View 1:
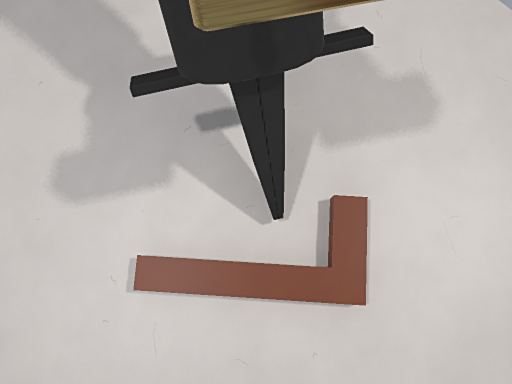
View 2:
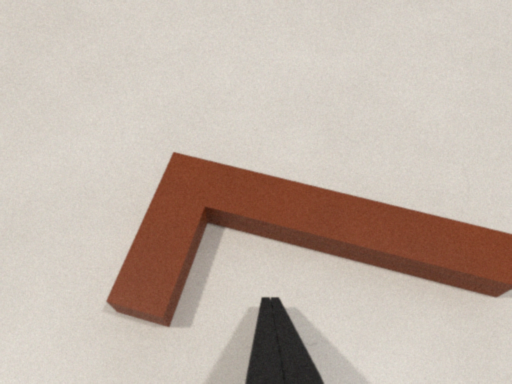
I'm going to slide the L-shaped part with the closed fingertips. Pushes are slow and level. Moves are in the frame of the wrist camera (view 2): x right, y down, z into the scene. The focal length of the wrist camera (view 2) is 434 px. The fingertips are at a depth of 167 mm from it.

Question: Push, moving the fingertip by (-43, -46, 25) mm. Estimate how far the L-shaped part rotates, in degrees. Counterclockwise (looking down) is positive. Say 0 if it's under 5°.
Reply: -12

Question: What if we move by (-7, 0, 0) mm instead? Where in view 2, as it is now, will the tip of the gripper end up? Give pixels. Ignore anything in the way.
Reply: (251, 315)

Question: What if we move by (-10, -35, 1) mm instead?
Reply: (243, 225)

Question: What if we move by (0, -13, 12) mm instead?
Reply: (269, 276)

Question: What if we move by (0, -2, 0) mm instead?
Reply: (269, 311)

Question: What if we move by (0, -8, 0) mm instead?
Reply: (269, 295)
